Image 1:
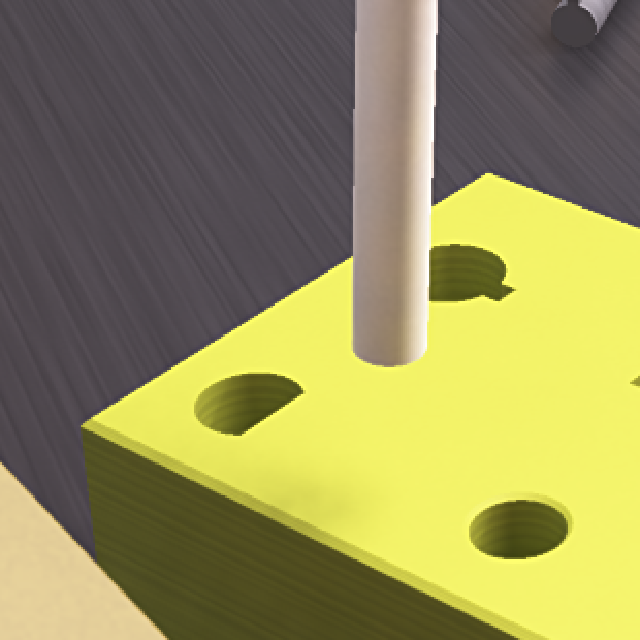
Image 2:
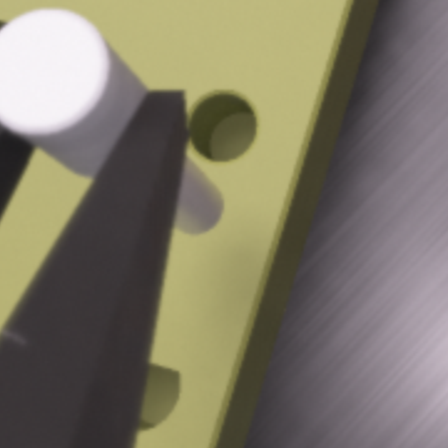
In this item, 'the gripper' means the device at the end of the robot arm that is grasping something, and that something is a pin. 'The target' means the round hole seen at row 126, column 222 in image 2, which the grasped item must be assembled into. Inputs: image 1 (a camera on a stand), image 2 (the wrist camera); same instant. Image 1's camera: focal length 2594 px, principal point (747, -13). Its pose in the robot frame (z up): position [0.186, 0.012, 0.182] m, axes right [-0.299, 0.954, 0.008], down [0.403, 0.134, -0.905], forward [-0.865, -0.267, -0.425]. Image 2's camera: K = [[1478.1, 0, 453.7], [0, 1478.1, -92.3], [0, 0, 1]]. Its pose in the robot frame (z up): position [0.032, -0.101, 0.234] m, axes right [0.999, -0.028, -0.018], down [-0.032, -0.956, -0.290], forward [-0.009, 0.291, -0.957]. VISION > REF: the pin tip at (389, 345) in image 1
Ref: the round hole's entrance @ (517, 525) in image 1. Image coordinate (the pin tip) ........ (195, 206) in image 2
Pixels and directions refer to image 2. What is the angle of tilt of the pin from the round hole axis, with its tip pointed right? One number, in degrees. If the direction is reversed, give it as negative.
0

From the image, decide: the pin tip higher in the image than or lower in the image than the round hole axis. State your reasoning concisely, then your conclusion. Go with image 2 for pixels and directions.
Tip at (195, 206), round hole at (222, 126)
Gap along the axis ≈ 17.9 mm
Pushed straight in, it lands at (219, 219)
Its miss has a component of 92.2 px down in the image
Scale that way ≈ 7.3 px/mm
Offset = 92.2 / 7.3 = 12.6 mm
=> Lower

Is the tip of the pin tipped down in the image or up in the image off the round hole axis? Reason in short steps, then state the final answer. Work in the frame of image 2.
Tip at (195, 206)
50 mm back along its center line: (95, 116)
If it were straight, that would be at (96, 154)
The difference has a component of 38.3 px up in the image
At about 10.73 px/mm, that's 38.3 / 10.73 = 3.6 mm
Its tail end leans asin(3.6 / 50) = 4° that way, so its tip points down in the image
=> Down

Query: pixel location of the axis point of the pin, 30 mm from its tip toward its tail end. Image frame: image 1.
(395, 67)

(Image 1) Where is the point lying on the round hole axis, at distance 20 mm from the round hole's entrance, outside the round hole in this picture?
(511, 350)

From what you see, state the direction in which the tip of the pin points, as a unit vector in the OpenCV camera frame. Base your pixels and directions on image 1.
[-0.08, 0.90, 0.44]

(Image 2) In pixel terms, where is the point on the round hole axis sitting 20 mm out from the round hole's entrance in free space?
(195, 103)

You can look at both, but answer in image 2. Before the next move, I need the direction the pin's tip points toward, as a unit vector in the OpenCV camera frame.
[0.03, 0.36, 0.93]

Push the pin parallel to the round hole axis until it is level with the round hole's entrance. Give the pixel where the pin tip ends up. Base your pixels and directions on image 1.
(398, 500)

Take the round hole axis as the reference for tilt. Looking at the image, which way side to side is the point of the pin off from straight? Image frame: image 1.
Left

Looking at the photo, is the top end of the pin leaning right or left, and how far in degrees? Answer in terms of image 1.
Right, 4°

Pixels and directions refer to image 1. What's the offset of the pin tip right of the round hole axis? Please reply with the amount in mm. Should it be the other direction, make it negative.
-11.4

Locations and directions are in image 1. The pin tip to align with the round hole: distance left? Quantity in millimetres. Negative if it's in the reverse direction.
-11.4
